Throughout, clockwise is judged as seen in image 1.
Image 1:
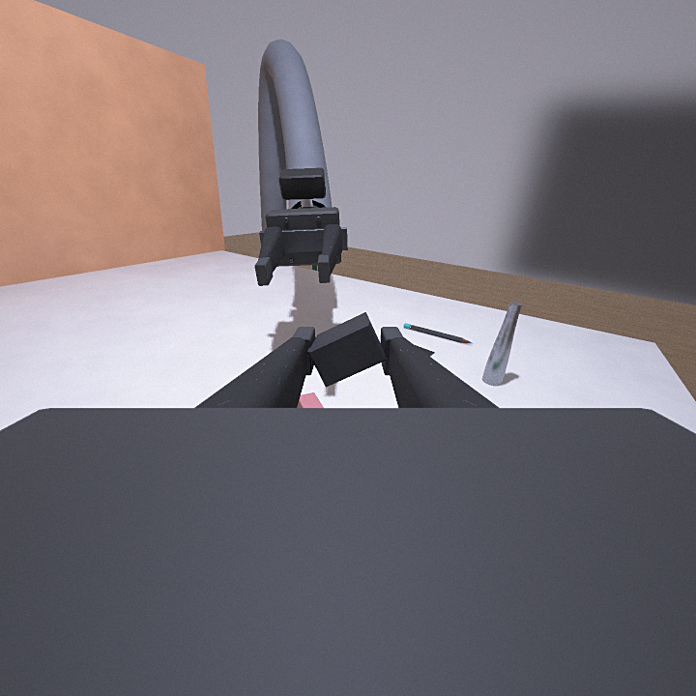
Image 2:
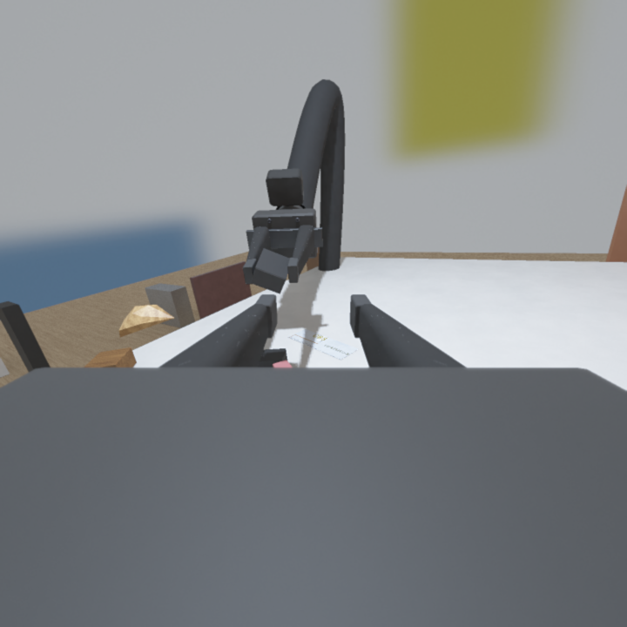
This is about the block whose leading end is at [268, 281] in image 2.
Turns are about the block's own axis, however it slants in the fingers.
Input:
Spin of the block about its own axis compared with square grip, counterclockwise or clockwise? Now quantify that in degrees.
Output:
counterclockwise, 25°
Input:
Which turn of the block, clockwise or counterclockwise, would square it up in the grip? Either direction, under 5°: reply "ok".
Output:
clockwise
